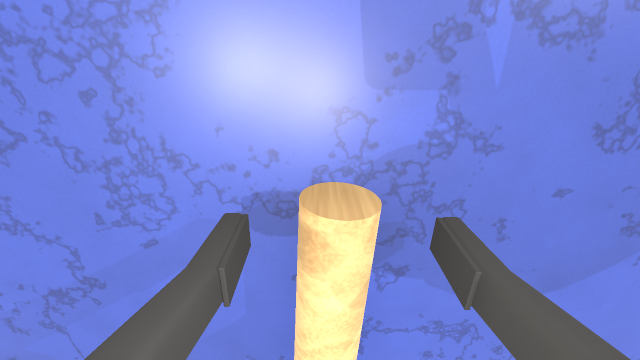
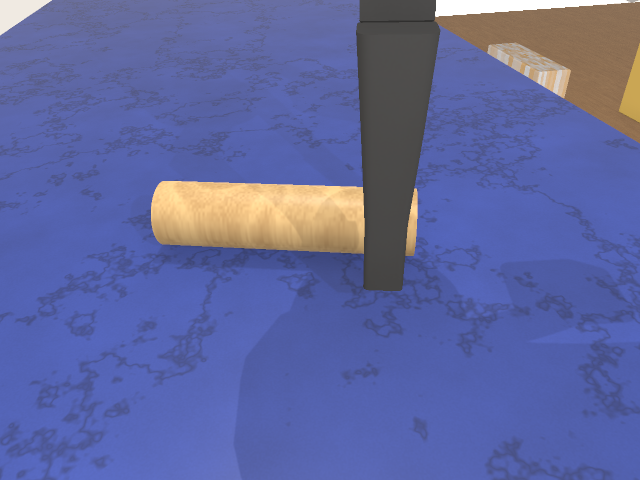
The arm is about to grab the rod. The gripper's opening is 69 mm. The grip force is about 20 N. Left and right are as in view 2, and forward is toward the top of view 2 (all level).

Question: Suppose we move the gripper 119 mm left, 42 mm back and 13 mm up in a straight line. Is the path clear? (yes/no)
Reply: no
